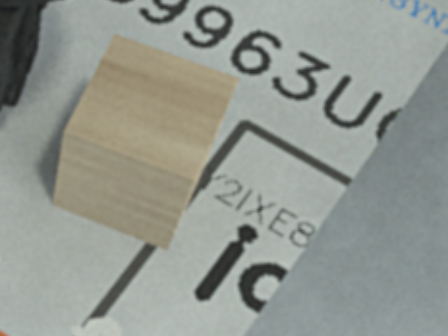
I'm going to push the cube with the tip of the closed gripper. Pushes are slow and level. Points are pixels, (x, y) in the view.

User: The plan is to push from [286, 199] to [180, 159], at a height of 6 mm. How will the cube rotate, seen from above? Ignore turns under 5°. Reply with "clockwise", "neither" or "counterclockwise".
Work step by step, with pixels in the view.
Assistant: In the view, it goes mostly left.
The center of mass is at [141, 144]. Projected to the push's height, it's at [135, 167].
The push's line passes above the center of mass.
Pushing left, above the center of mass, turns it counterclockwise.
Answer: counterclockwise
